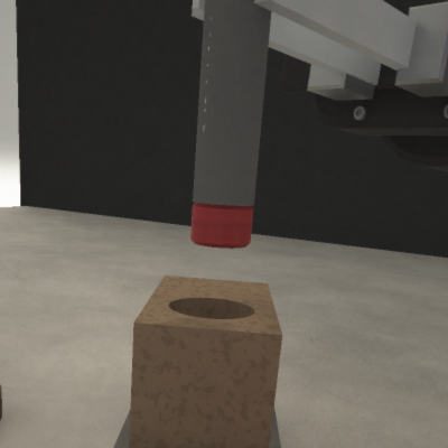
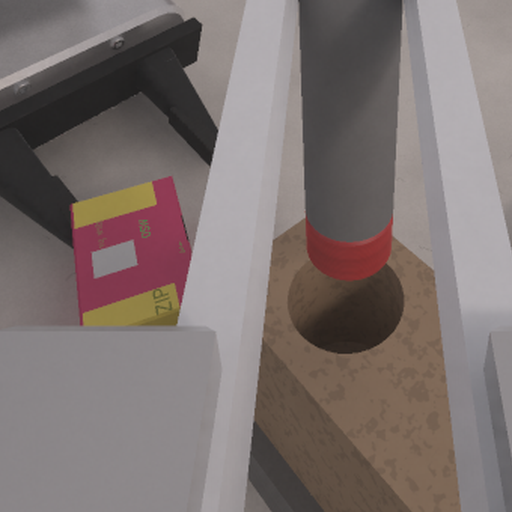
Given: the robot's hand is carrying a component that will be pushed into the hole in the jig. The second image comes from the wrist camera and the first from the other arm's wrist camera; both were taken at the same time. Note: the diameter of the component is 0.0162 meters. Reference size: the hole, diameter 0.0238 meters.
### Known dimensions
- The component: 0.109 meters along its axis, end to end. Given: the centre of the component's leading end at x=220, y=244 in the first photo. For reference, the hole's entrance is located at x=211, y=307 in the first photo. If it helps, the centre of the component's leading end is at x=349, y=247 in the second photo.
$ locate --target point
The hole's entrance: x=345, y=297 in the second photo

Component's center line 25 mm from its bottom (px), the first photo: x=227, y=146
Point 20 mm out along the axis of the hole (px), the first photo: x=217, y=234
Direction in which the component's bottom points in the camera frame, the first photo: [-0.06, 0.96, 0.29]
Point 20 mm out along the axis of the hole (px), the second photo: x=345, y=228
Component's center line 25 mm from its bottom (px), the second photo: x=349, y=147
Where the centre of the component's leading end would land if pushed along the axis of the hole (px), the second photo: x=349, y=306
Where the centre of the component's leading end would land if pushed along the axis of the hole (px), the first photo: x=215, y=306
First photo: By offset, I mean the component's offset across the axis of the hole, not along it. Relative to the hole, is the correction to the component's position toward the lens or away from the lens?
Toward the lens
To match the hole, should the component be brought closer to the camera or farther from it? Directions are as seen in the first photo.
Closer
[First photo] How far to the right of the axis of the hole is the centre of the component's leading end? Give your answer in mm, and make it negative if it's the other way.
1
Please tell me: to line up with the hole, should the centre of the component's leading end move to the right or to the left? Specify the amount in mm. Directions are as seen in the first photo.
1 mm left
